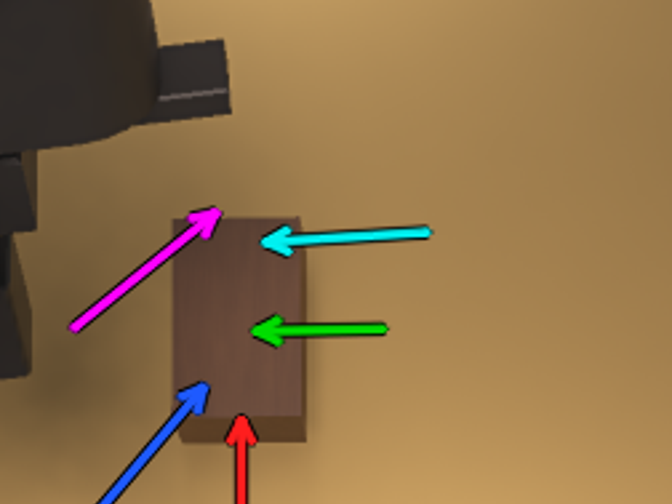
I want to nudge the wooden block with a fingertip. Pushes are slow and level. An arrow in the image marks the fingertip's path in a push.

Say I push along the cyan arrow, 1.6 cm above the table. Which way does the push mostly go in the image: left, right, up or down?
left

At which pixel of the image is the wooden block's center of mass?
(240, 331)

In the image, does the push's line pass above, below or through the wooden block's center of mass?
Above it

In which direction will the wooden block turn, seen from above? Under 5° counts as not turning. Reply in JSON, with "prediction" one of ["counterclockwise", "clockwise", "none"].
{"prediction": "counterclockwise"}
